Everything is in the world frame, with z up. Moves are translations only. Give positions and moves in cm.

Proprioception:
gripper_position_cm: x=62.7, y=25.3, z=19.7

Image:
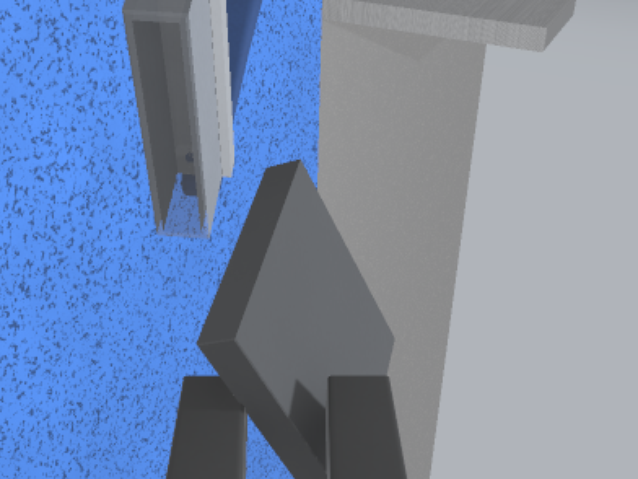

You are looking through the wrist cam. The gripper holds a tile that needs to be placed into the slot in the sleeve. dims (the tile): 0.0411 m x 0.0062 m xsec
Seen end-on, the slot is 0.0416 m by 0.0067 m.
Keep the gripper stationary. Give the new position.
x=62.7, y=25.3, z=19.7
